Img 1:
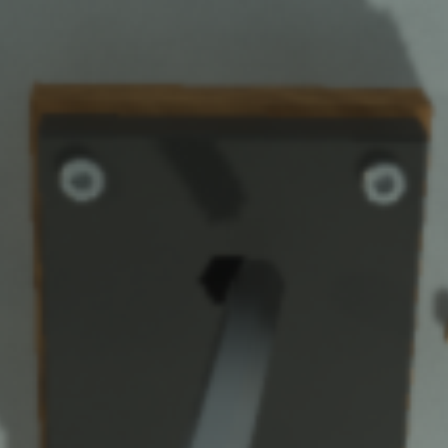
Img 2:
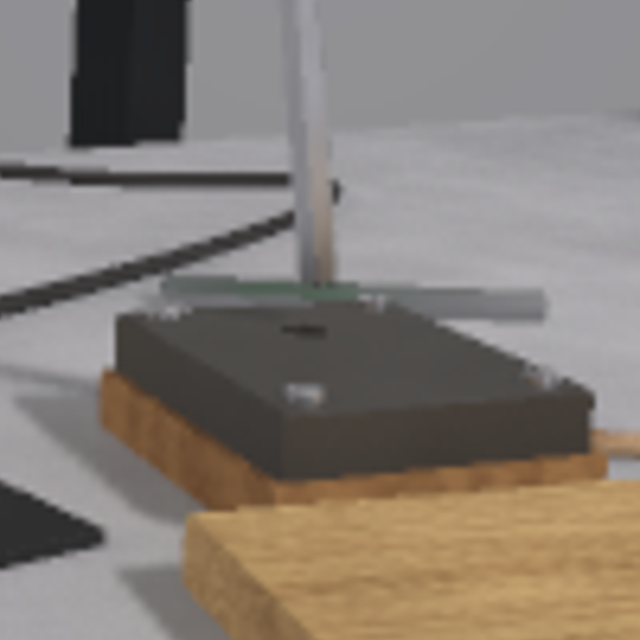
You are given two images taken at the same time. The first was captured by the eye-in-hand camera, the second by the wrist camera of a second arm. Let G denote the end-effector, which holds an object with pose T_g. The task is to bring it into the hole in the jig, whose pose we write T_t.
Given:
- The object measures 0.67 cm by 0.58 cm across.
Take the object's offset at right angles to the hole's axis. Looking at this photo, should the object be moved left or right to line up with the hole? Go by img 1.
It should be moved left.
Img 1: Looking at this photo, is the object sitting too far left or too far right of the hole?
It's sitting too far right.
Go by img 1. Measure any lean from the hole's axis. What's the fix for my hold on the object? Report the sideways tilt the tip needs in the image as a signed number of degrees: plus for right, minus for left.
-9°
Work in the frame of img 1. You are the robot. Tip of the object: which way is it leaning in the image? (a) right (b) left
a
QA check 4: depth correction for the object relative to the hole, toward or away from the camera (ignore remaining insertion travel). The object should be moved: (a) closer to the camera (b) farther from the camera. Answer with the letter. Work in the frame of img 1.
b
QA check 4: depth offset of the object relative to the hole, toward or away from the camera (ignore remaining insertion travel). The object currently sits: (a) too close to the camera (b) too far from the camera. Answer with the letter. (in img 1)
a
